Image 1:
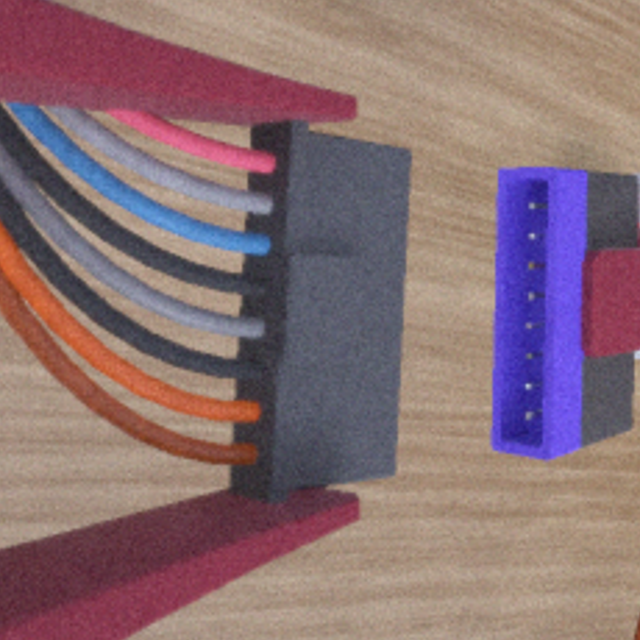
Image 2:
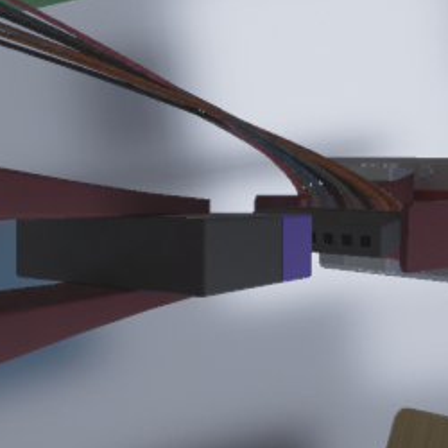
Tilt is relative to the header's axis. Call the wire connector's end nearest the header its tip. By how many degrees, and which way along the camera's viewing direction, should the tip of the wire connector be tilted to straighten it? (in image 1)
7° away from the camera

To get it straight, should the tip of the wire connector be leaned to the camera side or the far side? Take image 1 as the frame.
Lean it 7° to the far side.

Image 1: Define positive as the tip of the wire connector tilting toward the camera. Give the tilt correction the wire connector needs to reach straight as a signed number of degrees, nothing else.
-7

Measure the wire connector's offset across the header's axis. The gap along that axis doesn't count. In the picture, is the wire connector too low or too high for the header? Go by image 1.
It's too high in the picture.

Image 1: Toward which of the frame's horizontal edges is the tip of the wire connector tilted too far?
Toward the bottom edge

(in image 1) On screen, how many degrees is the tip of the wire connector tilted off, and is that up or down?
6°, down

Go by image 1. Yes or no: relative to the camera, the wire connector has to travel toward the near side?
No

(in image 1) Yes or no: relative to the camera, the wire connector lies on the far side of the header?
No

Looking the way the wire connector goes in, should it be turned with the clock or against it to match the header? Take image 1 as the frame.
With it

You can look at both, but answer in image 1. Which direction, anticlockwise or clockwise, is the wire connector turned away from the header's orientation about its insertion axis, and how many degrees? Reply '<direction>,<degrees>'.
anticlockwise,2
